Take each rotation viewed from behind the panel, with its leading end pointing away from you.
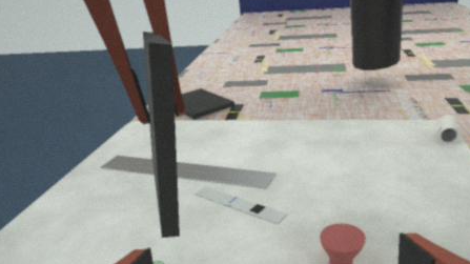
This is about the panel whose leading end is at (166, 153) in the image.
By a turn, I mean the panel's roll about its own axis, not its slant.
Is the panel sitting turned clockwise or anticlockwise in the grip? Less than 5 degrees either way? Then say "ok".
Anticlockwise
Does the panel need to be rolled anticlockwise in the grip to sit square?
No
